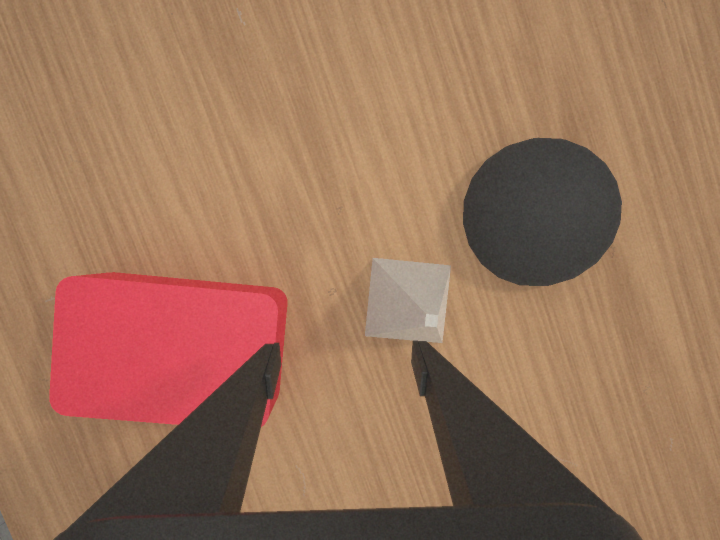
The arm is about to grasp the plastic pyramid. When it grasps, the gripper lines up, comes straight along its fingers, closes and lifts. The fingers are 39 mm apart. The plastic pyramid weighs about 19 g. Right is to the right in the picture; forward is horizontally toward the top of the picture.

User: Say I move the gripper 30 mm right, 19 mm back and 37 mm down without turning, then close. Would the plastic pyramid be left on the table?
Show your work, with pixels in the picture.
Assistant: Open fingertips: [371, 373] and [468, 372]
Their height above the table: 17 mm
Way in: clear.
Between the pads: nothing. They close 13 mm to the side of it.
Answer: Yes

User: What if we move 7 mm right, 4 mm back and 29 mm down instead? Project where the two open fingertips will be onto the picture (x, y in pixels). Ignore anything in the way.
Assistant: [312, 342] and [416, 341]

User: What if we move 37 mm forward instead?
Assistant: [279, 226] and [412, 225]
